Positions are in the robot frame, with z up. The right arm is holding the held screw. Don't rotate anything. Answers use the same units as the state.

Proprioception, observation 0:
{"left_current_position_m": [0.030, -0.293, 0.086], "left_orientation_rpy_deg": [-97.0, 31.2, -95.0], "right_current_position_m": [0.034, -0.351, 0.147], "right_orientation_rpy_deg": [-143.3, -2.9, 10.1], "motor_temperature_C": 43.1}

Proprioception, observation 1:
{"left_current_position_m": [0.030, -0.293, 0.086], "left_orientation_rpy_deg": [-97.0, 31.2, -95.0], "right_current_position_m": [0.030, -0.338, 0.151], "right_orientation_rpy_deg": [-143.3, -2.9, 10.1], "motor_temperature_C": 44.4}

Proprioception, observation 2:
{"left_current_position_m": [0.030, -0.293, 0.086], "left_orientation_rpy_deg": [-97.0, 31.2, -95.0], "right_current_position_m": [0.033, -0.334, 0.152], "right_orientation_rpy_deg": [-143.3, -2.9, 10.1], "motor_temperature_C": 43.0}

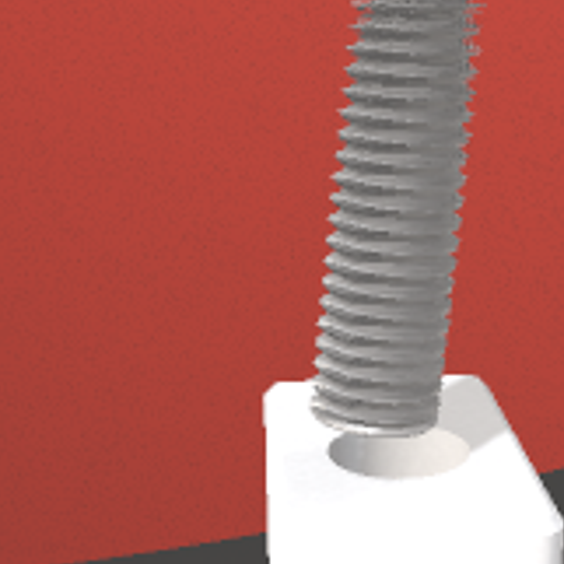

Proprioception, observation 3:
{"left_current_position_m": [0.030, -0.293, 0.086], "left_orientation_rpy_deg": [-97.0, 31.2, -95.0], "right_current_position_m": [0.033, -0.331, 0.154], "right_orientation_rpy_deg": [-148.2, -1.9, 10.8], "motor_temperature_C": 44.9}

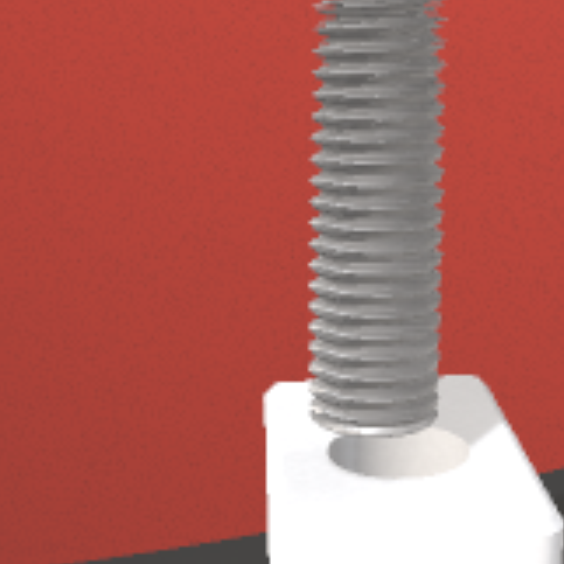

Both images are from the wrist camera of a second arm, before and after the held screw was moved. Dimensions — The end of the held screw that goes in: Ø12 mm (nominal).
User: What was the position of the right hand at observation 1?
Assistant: [0.030, -0.338, 0.151]
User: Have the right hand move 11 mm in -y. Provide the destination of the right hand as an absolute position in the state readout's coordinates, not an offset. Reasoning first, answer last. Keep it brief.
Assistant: Now at [0.033, -0.331, 0.154]
Move by [0.000, -0.011, 0.000]
x: 0.033 + 0.000 = 0.033
y: -0.331 - 0.011 = -0.342
z: 0.154 + 0.000 = 0.154
Final answer: [0.033, -0.342, 0.154]
